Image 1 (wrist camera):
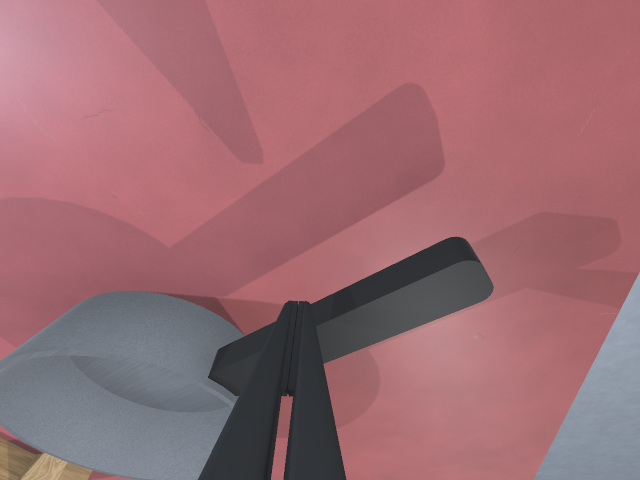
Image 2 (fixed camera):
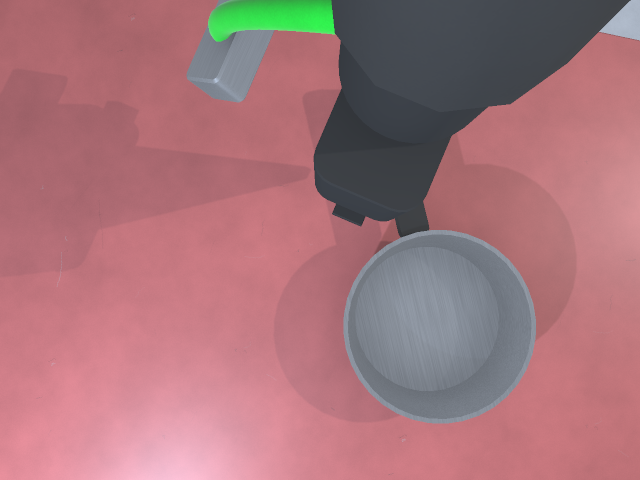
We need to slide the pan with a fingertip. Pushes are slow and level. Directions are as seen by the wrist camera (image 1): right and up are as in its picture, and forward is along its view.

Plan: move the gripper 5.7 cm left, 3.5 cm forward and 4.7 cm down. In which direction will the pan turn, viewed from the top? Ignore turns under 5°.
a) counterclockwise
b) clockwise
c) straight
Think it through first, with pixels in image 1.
The push goes from (298, 304) to (189, 384).
In image 1, it goes mostly left.
The center of mass is at (164, 377). Projected to the push's height, it's at (146, 415).
The push's line passes through the center of mass.
Pushing left, through the center of mass, slides it with almost no turn.
Answer: c
